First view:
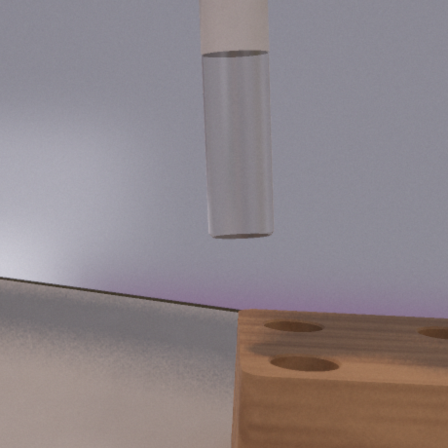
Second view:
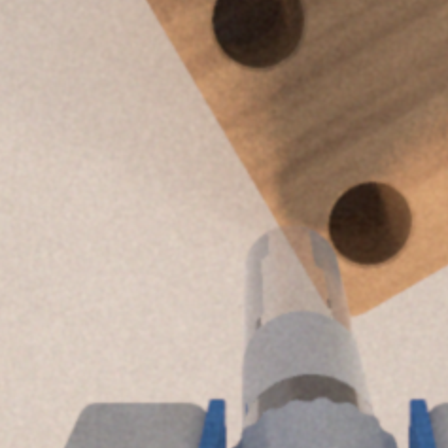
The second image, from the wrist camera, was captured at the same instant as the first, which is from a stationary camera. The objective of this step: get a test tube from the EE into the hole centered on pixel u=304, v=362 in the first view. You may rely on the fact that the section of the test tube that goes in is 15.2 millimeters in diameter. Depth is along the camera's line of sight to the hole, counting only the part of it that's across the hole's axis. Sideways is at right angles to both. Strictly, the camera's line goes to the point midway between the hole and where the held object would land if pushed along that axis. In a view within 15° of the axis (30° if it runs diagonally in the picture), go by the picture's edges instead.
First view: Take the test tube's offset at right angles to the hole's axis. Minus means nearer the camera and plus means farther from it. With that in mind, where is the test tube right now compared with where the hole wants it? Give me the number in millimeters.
+8 mm
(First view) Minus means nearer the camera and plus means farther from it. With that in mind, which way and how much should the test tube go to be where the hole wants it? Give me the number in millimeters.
-8 mm
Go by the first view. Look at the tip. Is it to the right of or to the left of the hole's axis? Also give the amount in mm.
left, 16 mm
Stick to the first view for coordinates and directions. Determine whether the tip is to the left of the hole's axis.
yes
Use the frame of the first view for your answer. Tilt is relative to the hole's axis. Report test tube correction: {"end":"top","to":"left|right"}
{"end":"top","to":"right"}
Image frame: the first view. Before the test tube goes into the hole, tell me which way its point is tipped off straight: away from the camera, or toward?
Toward
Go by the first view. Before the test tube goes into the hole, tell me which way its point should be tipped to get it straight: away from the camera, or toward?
Away
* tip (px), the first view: [241, 236]
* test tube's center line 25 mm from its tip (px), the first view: [237, 125]
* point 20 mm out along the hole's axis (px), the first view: [311, 275]
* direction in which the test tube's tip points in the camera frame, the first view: [0.04, 0.98, 0.20]
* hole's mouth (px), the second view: [370, 224]
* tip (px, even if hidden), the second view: [291, 269]
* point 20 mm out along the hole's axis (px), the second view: [393, 254]
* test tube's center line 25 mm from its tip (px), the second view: [297, 324]
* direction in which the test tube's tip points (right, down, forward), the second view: [-0.06, -0.40, 0.92]
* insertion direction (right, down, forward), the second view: [-0.15, -0.38, 0.91]
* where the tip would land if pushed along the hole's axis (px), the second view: [272, 226]
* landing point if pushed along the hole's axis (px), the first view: [235, 349]
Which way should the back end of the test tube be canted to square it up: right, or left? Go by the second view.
It should be canted right.
